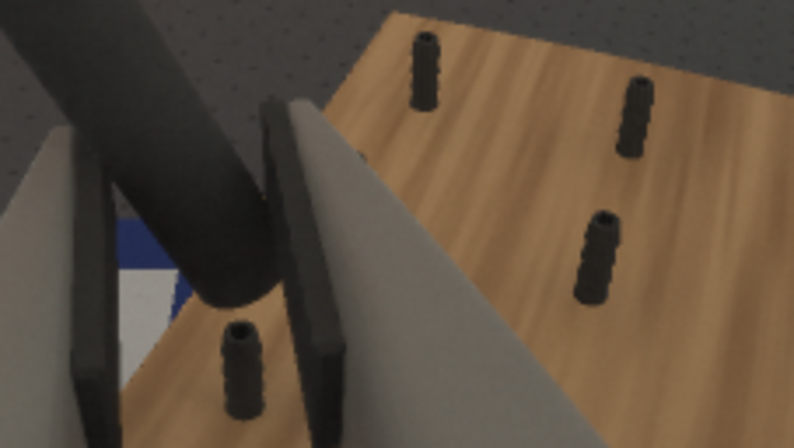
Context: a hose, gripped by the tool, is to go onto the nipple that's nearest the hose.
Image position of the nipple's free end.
[240, 331]
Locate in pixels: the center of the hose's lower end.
[244, 268]
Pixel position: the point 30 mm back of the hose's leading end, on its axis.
[81, 30]
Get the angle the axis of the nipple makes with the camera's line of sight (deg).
44.7°
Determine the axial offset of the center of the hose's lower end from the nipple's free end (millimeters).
12.8 mm
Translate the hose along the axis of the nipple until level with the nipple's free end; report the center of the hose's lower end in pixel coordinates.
[250, 360]
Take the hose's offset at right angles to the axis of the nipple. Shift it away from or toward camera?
Away
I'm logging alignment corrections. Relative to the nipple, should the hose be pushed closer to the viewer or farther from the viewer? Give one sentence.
It should be pushed farther from the viewer.
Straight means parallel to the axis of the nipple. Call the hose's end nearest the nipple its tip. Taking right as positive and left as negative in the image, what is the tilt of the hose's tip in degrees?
22.8°
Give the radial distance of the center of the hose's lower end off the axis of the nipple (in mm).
4.3 mm
